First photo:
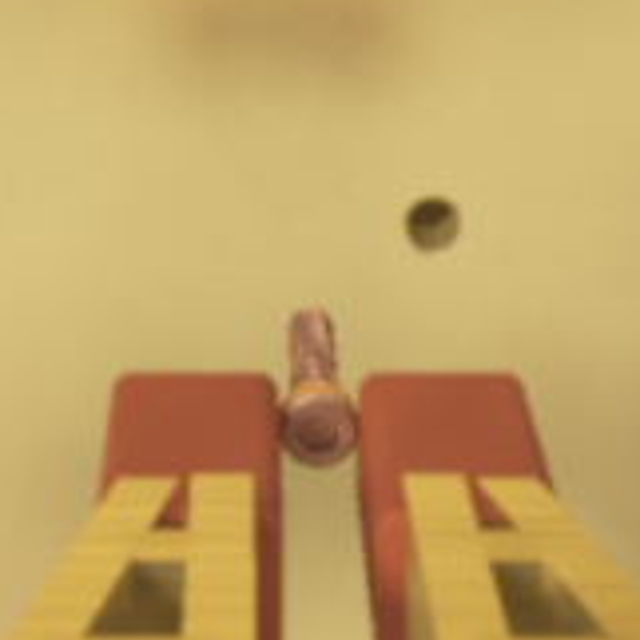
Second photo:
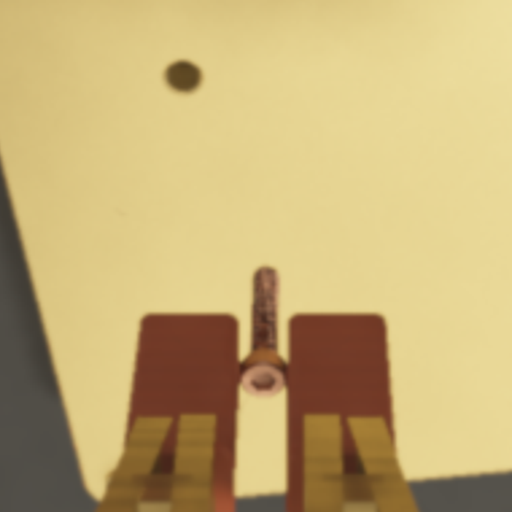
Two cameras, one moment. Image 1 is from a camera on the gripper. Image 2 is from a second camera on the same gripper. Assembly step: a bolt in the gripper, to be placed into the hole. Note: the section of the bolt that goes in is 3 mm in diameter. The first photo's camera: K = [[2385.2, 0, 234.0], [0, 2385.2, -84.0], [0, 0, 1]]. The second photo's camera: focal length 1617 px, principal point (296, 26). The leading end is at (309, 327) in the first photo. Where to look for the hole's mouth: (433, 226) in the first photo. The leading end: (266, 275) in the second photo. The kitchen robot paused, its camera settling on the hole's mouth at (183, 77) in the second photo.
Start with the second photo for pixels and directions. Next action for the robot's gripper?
Shift the bolt 11.2 mm to the left and 3.8 mm toward the viewer. Then slide it straight in.
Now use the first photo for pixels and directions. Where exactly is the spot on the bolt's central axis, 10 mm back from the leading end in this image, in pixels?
(315, 387)
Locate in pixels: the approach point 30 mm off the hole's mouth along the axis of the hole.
(470, 373)
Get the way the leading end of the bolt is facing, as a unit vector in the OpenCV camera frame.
[0.00, -0.19, 0.98]
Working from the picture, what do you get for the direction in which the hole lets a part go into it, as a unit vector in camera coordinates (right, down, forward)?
[0.00, -0.20, 0.98]
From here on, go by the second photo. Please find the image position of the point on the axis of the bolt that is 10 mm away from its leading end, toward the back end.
(264, 336)
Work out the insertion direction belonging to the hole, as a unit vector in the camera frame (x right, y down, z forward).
[0.00, -0.48, 0.88]
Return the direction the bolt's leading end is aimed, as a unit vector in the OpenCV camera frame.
[0.00, -0.48, 0.88]
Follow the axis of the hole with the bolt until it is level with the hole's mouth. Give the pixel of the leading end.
(270, 109)
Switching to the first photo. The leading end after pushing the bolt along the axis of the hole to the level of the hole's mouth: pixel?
(296, 169)
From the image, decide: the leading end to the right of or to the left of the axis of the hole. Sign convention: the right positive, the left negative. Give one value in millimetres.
-9.8
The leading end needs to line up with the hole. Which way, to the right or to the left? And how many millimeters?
9.8 mm right
